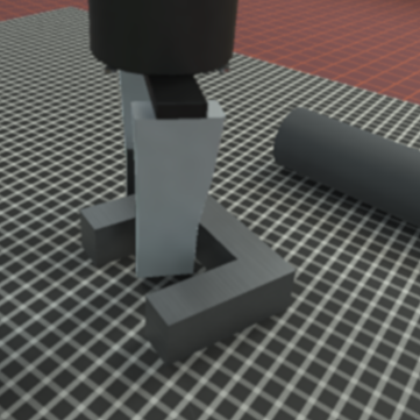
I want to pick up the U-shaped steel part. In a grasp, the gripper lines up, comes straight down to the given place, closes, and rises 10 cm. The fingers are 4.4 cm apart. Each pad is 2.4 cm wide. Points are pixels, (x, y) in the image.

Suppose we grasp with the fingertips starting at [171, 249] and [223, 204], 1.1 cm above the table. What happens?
It's held firmly, and lifts cleanly.
